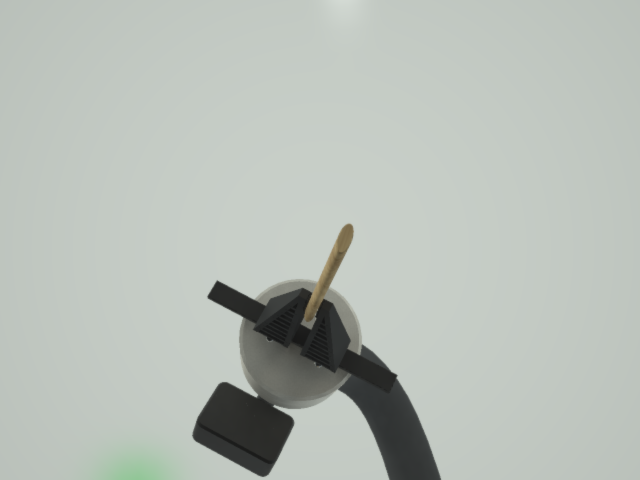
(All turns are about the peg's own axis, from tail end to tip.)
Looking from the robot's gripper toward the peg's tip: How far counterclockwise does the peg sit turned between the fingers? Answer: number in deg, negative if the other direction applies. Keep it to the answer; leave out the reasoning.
-8
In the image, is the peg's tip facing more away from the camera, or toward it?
toward
